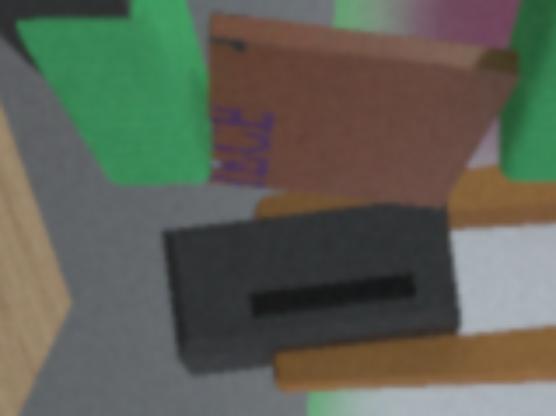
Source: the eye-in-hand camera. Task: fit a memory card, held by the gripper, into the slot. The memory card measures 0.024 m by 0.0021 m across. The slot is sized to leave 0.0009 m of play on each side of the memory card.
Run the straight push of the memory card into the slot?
Not yet. Tilt the memory card's tail end 7.2° to the left, pivoting on its leading end. Turn it 11.0° anticlockwise, as seen from its tail end. Move the memory card 0.8 mm to the left and 4.1 mm toward the top of the picture. Then slide it straight in.

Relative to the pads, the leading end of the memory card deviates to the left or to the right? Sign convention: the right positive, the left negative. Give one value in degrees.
-7.2

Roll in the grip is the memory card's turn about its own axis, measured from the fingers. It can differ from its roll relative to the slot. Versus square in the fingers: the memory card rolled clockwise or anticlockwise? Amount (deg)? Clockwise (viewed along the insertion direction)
4.3° clockwise

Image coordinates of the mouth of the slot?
(332,295)

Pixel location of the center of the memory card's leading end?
(326,186)

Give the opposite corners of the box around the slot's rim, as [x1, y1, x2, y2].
[248, 272, 416, 318]

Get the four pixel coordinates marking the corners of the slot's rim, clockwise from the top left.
(248,293), (413,272), (416,297), (251,318)

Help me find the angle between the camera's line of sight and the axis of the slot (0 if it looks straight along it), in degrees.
13.4

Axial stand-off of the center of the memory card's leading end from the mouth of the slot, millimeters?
Can't tell exactly when looking along the axis: roughly 48 to 68 mm. A look from the side would help.

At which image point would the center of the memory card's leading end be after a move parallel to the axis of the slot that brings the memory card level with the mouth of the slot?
(338,321)

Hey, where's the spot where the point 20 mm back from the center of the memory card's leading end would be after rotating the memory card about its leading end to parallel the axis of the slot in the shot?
(320,109)

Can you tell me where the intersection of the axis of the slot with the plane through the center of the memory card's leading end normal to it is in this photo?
(318,146)

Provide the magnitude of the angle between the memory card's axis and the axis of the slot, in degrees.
7.2
